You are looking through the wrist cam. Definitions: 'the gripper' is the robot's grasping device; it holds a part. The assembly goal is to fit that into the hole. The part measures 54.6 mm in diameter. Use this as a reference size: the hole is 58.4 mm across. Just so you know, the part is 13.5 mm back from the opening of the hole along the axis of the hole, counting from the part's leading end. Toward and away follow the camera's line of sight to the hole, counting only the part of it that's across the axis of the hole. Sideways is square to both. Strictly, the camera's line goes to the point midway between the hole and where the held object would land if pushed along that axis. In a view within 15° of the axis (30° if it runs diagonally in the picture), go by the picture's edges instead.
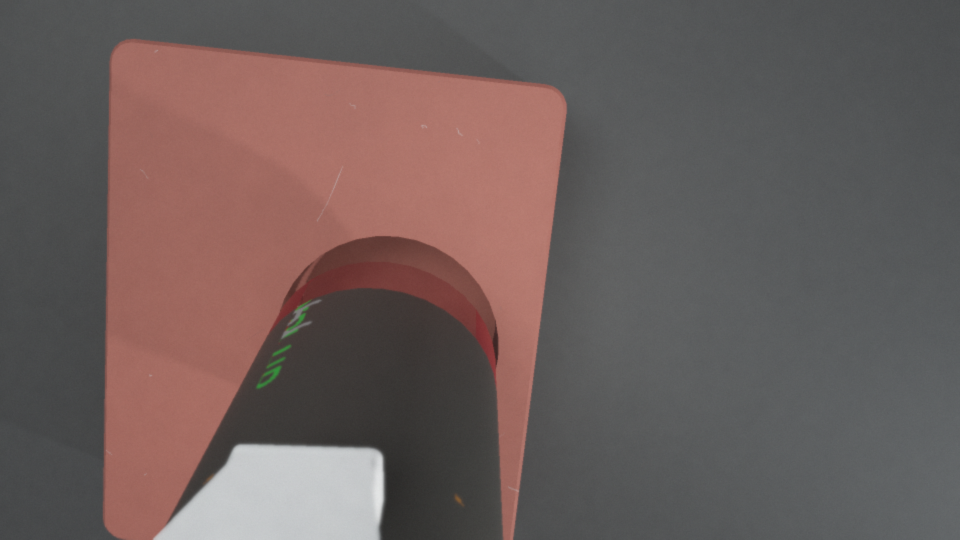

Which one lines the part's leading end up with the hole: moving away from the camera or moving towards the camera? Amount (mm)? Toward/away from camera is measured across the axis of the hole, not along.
away, 0.4 mm
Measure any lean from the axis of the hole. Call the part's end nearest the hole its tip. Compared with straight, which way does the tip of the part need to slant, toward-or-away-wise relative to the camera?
Away from the camera
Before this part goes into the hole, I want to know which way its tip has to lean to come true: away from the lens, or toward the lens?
Away from the lens
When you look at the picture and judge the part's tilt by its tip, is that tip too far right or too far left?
The tip is too far left.
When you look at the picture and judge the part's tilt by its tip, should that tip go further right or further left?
The tip should go further right.
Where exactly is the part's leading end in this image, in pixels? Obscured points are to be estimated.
(383, 361)
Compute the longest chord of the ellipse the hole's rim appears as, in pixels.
224 px
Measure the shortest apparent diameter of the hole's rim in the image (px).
213 px
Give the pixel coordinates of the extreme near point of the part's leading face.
(421, 274)
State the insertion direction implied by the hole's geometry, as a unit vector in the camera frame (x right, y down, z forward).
[0.00, -0.18, 0.98]
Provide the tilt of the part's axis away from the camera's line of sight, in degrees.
31°
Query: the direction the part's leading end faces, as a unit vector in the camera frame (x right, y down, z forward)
[0.00, -0.41, 0.91]
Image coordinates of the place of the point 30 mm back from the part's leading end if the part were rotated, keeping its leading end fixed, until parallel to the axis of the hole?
(365, 405)
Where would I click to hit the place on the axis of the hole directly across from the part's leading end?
(380, 362)
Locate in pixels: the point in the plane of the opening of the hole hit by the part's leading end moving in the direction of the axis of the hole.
(389, 346)
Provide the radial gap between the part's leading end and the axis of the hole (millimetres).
0.6 mm
